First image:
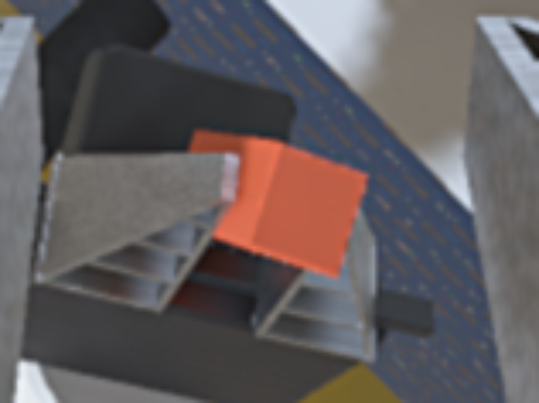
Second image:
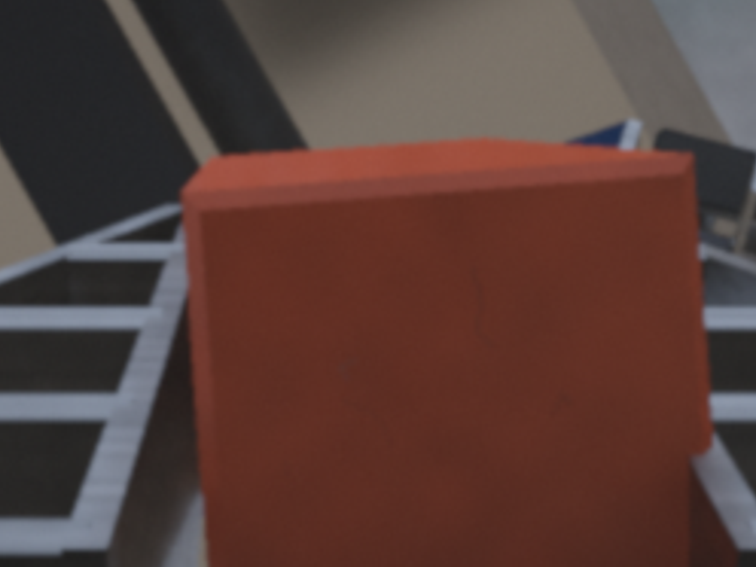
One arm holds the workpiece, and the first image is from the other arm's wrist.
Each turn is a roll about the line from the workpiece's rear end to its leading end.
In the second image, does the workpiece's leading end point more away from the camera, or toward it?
away
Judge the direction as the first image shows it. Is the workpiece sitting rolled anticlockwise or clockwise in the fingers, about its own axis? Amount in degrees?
4 deg clockwise
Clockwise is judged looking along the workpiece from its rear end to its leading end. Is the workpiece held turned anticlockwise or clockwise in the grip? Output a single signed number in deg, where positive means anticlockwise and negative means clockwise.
4
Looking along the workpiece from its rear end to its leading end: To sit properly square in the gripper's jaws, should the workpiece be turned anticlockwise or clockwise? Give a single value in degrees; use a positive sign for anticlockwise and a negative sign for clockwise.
-4
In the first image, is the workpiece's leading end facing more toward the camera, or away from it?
toward
